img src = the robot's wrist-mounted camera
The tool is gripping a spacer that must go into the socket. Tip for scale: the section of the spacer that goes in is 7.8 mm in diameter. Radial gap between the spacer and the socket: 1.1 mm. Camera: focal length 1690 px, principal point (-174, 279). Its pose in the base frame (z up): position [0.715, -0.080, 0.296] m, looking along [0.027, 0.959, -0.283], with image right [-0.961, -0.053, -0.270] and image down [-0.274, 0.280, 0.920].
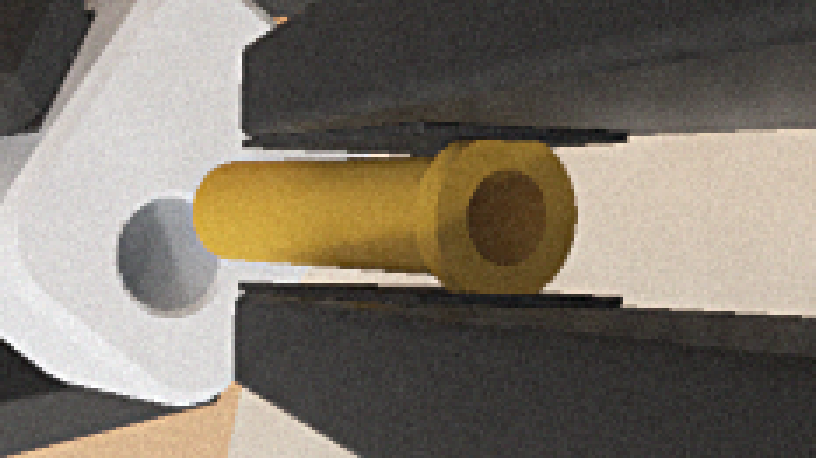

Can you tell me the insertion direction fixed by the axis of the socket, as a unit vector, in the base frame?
[0.31, 0.92, -0.23]
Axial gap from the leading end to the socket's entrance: 13.3 mm
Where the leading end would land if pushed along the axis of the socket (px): (155, 211)

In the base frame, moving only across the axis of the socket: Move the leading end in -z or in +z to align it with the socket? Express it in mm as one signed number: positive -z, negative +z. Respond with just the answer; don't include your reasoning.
-2.8
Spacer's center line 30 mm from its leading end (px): (496, 217)
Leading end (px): (235, 210)
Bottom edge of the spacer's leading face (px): (233, 260)

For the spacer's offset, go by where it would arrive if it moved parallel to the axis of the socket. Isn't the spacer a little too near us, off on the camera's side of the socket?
Yes

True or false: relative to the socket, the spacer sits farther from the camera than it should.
False

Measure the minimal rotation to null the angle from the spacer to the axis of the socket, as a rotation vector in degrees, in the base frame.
[0, 0, 1]
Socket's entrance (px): (172, 254)
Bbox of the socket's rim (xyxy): [120, 196, 223, 311]
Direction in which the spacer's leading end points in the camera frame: [-0.31, -0.05, 0.95]

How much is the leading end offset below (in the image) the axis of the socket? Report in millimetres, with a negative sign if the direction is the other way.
-3.7
